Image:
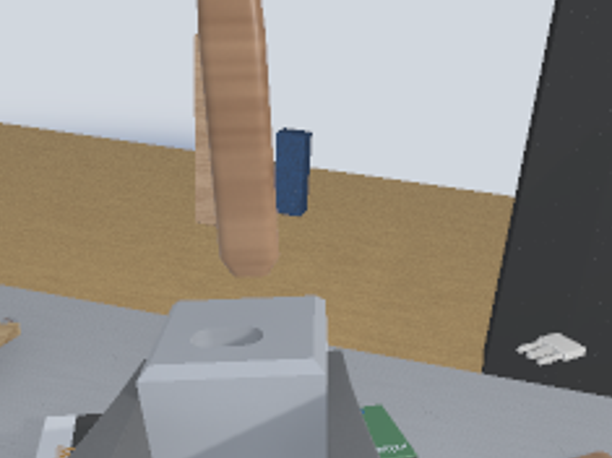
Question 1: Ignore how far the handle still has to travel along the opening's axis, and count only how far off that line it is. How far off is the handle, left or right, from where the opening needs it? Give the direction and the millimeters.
6.7 mm right
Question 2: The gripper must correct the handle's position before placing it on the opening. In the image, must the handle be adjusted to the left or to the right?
To the left
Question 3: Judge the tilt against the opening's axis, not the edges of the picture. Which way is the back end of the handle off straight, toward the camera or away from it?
Away from the camera, by 6°.
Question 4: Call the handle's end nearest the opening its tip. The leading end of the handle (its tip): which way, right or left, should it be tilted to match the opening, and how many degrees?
Right, 2°
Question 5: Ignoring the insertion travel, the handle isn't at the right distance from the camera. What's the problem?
It's too far from the camera.
